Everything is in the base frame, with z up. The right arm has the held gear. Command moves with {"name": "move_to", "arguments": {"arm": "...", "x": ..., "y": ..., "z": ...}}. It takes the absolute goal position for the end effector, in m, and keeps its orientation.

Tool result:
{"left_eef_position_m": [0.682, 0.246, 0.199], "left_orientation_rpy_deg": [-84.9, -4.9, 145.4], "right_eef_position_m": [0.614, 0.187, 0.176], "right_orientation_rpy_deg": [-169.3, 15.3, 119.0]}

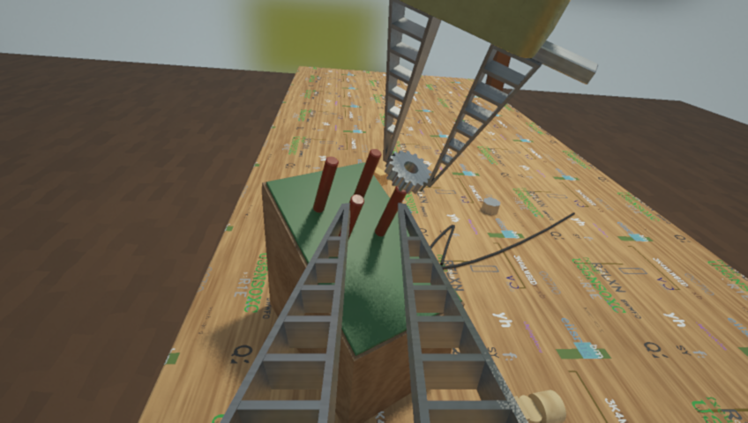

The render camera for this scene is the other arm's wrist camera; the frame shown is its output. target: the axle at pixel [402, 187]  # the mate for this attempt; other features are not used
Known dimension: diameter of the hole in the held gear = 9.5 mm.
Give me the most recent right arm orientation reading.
[-169.3, 15.3, 119.0]

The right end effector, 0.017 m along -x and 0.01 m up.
{"name": "move_to", "arguments": {"arm": "right", "x": 0.597, "y": 0.187, "z": 0.186}}
